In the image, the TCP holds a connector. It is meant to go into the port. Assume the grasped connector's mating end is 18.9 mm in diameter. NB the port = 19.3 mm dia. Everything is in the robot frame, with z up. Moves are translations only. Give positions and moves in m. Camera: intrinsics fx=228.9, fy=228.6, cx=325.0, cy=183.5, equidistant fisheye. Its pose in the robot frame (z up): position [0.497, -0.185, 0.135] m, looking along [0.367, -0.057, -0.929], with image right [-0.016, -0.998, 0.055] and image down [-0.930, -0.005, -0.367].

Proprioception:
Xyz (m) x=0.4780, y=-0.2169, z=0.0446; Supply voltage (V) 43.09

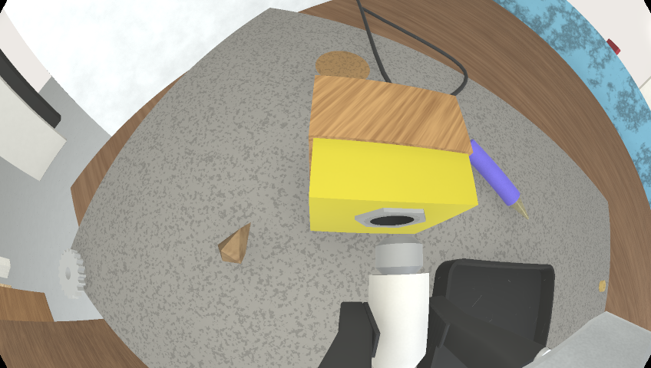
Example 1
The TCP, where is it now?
x=0.4780, y=-0.2169, z=0.0446
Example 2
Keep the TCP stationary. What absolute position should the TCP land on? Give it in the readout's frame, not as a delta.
x=0.4780, y=-0.2169, z=0.0446
